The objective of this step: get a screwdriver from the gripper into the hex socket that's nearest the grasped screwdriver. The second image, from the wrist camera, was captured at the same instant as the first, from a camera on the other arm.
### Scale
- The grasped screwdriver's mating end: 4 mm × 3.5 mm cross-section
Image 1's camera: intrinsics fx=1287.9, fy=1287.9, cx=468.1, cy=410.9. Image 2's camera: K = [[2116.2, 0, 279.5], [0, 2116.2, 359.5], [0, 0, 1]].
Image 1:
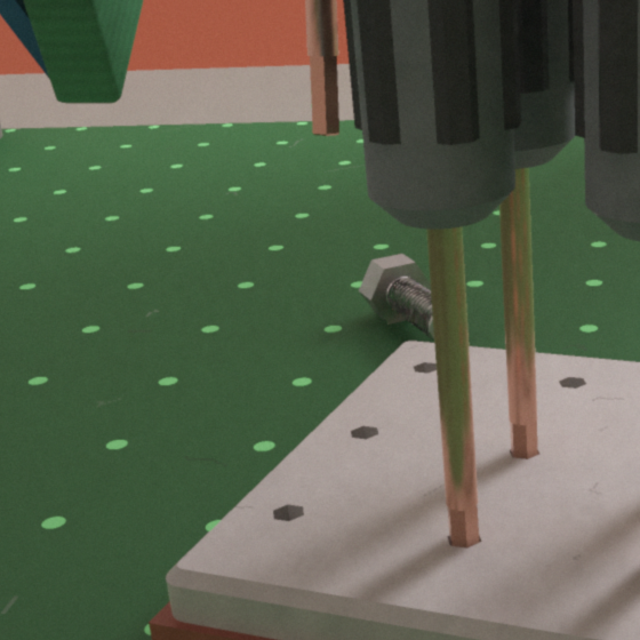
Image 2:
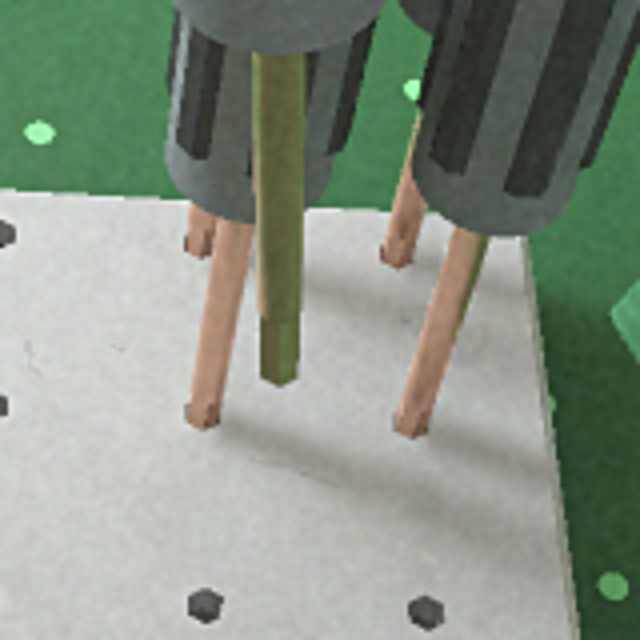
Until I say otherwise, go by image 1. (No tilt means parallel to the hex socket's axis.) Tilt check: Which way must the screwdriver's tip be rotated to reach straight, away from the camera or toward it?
The tip must be rotated 6.4° away from the camera.
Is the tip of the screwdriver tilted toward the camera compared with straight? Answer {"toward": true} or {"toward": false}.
{"toward": true}
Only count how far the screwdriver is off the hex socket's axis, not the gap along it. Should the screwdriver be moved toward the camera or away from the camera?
away from the camera
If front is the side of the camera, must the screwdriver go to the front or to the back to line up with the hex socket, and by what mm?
To the back, 1.9 mm.
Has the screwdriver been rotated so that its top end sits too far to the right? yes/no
yes
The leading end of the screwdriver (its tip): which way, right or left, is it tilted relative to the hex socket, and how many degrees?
Left, 3.7°
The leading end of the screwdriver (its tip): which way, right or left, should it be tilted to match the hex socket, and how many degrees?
Right, 3.7°
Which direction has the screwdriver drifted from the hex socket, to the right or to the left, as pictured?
It has drifted to the left.
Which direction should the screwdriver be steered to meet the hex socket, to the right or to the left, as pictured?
It should be steered to the right.
